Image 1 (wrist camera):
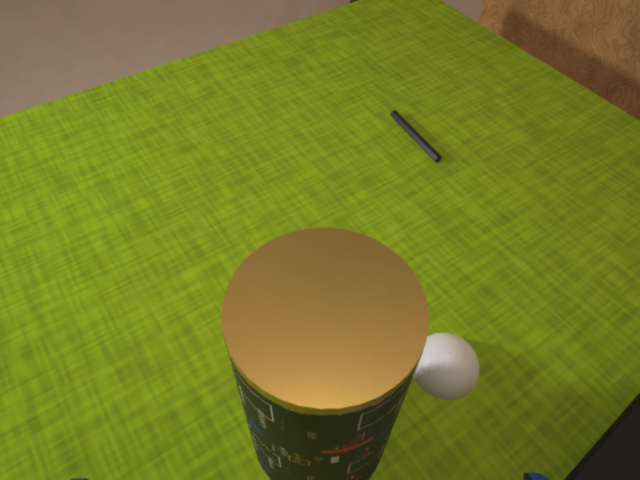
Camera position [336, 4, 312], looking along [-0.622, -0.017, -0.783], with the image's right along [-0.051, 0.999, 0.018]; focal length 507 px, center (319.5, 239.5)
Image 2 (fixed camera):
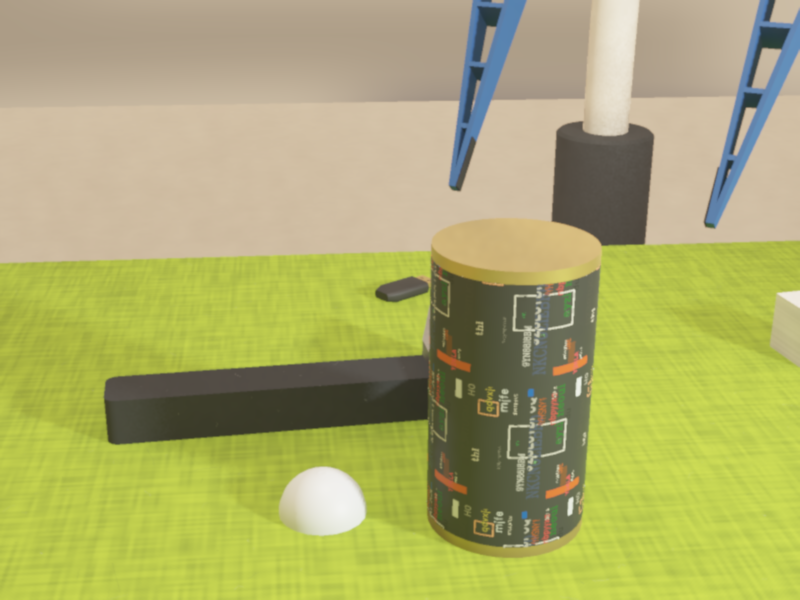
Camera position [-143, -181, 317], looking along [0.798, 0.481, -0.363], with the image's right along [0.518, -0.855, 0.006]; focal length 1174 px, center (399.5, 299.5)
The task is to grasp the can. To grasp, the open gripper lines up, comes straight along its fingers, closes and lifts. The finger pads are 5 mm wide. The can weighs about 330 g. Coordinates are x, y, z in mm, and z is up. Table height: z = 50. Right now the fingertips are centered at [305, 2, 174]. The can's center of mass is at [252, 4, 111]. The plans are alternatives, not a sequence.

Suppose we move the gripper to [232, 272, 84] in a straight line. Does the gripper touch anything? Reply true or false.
false

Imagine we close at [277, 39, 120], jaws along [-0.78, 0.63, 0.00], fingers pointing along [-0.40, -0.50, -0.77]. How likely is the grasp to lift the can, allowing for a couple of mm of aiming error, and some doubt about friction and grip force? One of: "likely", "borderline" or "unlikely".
unlikely

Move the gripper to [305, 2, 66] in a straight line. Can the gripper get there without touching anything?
No

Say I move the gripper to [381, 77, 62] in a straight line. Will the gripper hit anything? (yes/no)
no

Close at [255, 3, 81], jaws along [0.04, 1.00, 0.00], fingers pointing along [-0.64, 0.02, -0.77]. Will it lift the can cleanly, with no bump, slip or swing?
Yes

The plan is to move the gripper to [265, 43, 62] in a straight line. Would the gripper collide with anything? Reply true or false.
true

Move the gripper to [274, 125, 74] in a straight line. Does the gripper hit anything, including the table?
No.

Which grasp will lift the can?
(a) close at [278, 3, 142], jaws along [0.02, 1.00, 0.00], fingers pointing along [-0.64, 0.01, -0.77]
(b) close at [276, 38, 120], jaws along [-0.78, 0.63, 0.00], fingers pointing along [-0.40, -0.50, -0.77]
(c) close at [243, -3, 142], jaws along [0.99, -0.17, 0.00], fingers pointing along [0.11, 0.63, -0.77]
(c)

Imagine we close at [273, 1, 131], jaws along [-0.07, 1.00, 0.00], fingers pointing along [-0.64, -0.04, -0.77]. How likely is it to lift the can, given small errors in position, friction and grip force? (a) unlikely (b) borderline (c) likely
a
